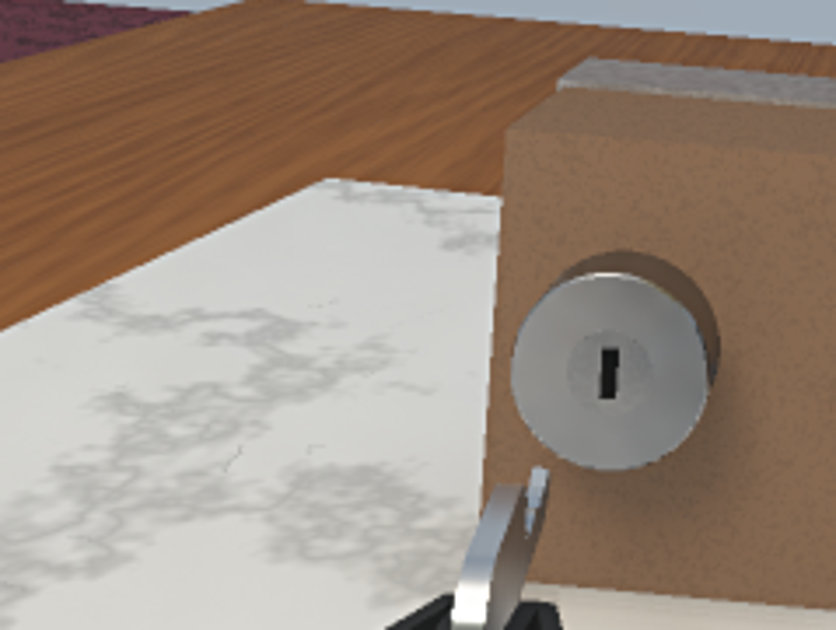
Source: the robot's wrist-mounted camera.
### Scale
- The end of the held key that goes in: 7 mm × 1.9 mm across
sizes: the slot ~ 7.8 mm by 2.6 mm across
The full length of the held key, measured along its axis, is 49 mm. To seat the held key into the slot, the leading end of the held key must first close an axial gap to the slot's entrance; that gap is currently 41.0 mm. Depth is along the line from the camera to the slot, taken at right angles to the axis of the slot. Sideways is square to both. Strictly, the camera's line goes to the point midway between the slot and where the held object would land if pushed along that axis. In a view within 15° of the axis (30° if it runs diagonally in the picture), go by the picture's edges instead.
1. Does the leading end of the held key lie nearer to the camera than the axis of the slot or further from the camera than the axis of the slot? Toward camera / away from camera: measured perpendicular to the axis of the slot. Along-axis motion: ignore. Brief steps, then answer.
Tip at (542, 482), slot at (609, 373)
Gap along the axis ≈ 41.0 mm
Pushed straight in, it lands at (609, 364)
Its miss has a component of 7.4 px nearer to the camera
Scale that way ≈ 6.5 px/mm
Offset = 7.4 / 6.5 = 1.1 mm
Answer: nearer
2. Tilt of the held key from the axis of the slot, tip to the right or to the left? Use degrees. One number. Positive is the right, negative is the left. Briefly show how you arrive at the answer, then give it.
Tip at (542, 482)
30 mm back along its center line: (498, 610)
If it were straight, that would be at (471, 607)
The difference has a component of 24.4 px to the right
At about 9.61 px/mm, that's 24.4 / 9.61 = 2.5 mm
Its back end leans asin(2.5 / 30) = 5° that way, so its tip points to the left
Answer: -5
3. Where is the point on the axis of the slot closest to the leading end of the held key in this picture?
(542, 492)
